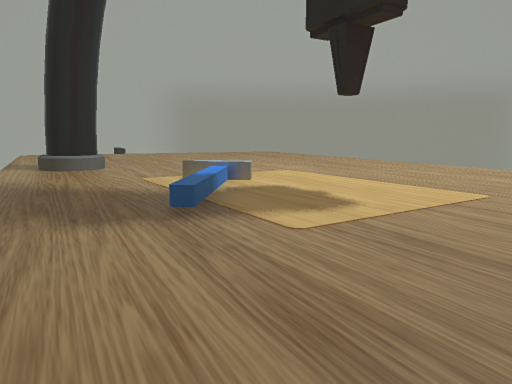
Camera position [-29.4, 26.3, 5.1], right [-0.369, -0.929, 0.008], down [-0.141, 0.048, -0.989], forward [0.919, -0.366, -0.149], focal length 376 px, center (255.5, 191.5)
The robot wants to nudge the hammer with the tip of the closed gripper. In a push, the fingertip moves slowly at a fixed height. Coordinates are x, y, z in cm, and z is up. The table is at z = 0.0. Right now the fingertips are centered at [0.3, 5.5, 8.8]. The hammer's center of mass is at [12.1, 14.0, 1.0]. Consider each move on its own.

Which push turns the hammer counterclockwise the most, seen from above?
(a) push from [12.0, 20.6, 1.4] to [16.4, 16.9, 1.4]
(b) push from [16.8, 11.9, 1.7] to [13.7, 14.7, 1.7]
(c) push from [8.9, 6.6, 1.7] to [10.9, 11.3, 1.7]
(b)
